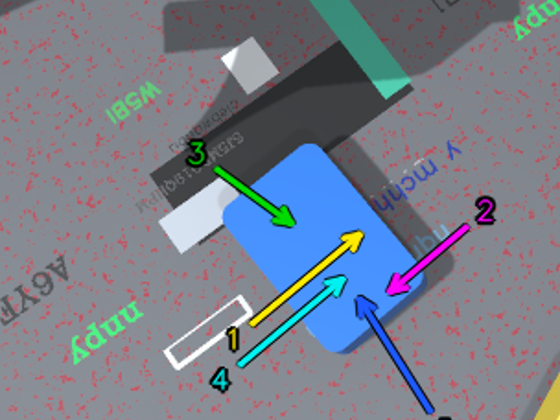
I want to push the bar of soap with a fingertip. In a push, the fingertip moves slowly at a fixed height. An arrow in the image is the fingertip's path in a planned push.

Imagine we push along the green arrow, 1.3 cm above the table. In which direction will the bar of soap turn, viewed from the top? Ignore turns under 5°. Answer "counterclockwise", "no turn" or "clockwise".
no turn
